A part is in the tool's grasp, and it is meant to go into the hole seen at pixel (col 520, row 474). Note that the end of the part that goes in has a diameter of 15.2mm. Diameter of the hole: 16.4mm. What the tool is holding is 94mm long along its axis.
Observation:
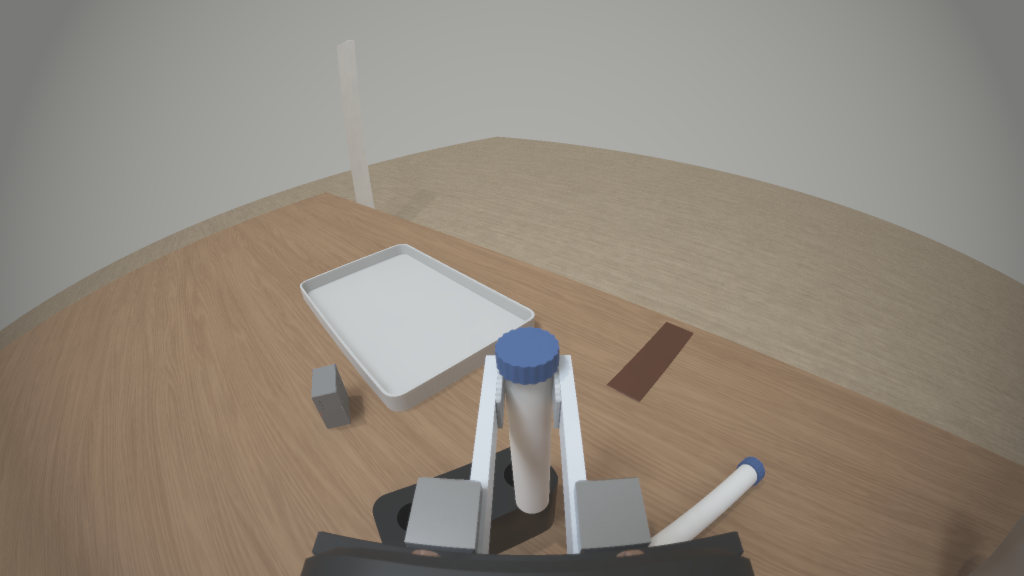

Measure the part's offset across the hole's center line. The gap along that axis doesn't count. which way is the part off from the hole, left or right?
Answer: right
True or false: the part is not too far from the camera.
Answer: True
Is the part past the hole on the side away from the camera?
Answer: No
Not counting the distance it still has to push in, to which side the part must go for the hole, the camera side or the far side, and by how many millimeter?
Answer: To the far side, 15 mm.
